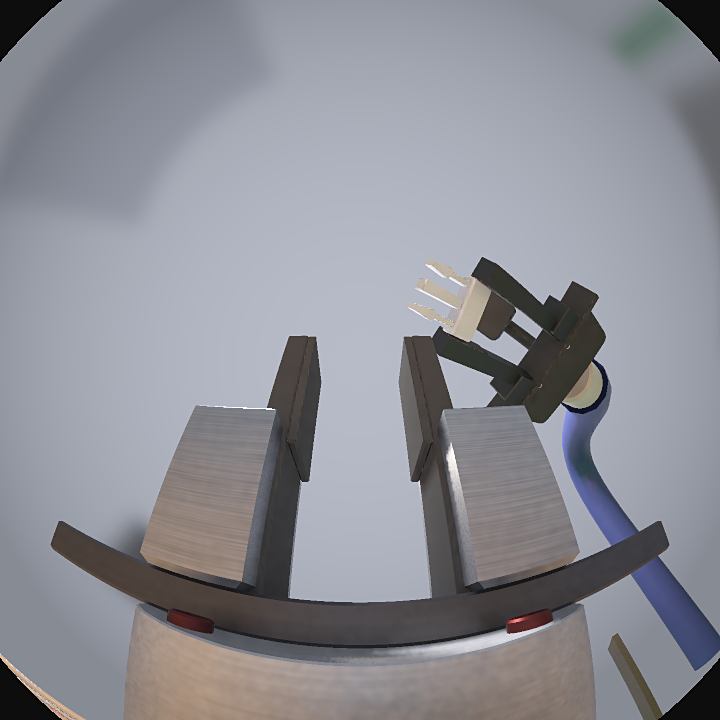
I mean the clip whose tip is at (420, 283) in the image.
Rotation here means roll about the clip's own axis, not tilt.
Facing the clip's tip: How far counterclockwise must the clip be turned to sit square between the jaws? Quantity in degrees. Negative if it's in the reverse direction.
-14

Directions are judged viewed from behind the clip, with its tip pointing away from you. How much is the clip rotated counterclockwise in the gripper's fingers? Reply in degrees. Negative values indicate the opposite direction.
-14

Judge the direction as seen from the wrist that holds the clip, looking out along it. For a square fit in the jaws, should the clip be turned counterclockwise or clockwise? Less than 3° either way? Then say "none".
Counterclockwise
